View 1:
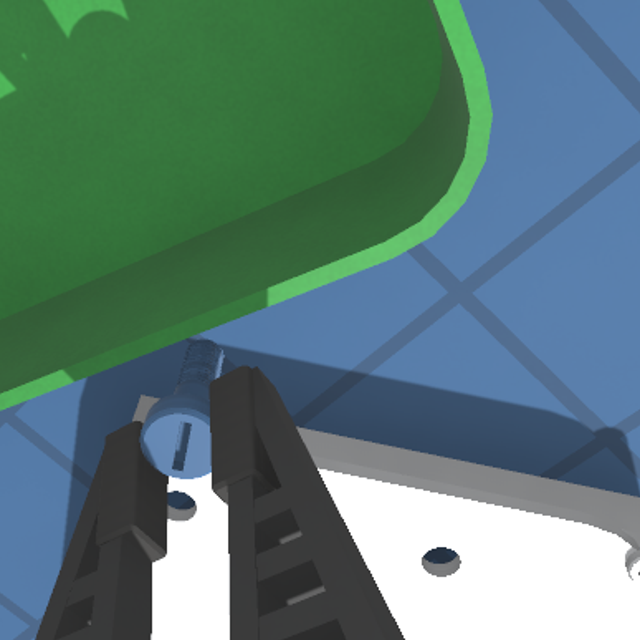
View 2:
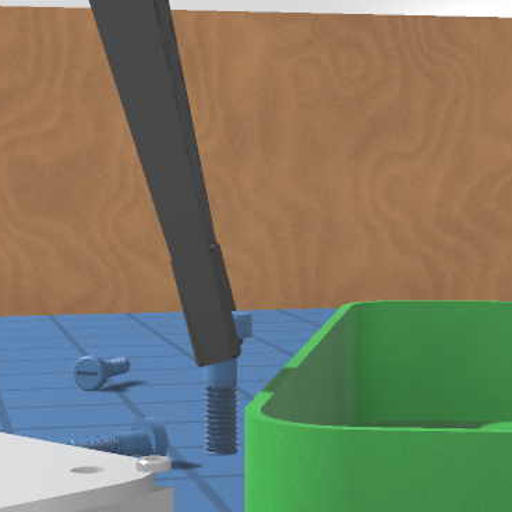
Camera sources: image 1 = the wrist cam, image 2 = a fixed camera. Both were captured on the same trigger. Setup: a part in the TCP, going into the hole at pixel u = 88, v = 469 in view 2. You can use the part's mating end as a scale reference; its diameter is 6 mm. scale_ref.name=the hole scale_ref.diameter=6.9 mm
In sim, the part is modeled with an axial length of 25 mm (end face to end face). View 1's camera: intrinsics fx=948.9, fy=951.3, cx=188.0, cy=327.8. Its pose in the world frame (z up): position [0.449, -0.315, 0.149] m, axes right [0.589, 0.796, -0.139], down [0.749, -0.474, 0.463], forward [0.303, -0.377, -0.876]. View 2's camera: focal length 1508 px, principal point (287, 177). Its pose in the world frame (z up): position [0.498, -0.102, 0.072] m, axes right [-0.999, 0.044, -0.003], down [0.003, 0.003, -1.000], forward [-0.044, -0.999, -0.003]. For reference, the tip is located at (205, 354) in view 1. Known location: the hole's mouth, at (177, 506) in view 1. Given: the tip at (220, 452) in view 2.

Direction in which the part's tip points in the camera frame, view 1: [0.14, -0.46, 0.88]
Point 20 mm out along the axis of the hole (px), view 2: (88, 366)
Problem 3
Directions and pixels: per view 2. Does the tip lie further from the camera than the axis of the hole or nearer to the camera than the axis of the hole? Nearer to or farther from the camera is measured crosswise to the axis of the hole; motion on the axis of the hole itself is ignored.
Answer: Nearer
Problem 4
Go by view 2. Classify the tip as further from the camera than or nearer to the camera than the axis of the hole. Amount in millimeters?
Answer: Nearer, 27.1 mm
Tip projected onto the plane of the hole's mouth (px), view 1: (210, 331)
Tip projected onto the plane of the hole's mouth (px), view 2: (221, 497)
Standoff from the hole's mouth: 7.8 mm
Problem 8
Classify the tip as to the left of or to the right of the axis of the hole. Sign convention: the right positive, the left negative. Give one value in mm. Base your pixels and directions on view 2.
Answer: 24.4
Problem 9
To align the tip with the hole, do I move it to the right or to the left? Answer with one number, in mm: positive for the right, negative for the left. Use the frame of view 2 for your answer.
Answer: -24.4
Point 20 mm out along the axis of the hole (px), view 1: (159, 584)
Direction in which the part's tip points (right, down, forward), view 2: [0.00, 1.00, 0.00]
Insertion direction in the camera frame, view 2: [0.00, 1.00, 0.00]
